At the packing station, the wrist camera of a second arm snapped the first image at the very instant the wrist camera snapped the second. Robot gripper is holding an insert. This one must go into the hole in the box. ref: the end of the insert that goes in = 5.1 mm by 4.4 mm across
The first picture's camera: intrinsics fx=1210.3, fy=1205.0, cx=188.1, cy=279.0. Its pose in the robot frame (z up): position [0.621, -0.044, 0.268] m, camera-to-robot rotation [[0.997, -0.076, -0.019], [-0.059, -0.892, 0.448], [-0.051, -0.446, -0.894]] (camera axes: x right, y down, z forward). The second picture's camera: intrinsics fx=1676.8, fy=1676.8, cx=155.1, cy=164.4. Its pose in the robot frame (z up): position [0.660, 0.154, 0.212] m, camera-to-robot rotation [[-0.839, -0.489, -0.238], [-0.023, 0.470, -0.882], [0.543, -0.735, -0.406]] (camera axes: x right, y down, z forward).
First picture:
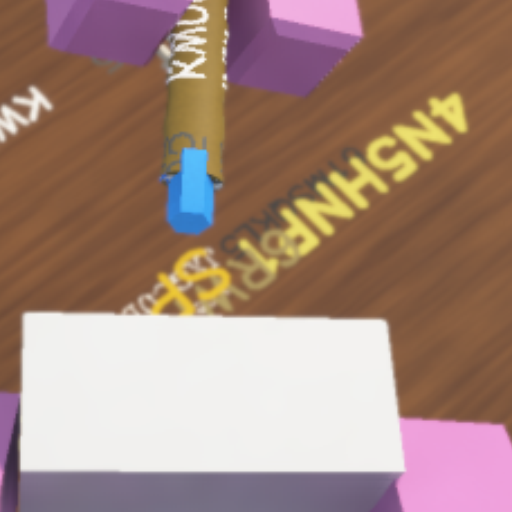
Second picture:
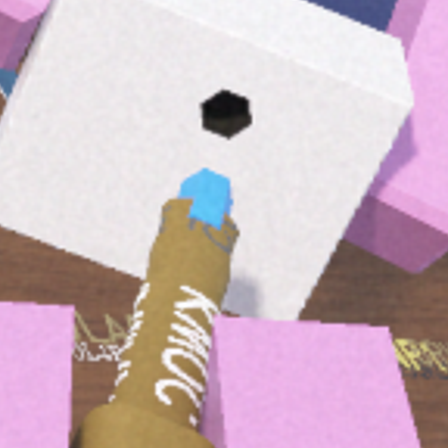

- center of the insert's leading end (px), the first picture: [189, 223]
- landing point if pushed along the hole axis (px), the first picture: [195, 351]
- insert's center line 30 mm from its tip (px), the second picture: [160, 386]
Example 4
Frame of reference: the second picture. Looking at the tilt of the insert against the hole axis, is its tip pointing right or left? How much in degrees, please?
right, 5.7°
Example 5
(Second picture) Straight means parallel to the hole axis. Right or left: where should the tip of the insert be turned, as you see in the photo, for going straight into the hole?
left
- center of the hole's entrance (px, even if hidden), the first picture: [183, 348]
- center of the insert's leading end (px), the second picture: [207, 190]
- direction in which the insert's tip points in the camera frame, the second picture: [0.14, -0.48, 0.87]
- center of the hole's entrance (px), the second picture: [226, 114]
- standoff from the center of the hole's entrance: 15.6 mm
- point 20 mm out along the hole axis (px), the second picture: [224, 214]
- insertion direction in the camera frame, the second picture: [0.04, -0.47, 0.88]
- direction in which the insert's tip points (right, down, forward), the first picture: [-0.04, 0.86, -0.51]
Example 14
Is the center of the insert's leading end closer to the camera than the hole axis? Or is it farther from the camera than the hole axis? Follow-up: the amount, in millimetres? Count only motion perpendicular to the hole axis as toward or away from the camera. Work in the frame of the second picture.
farther, 0.1 mm
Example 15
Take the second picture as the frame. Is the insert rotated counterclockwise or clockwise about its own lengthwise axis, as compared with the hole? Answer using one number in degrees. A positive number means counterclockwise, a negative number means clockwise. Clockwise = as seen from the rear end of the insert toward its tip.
-0.3
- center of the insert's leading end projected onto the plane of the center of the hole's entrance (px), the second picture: [210, 115]
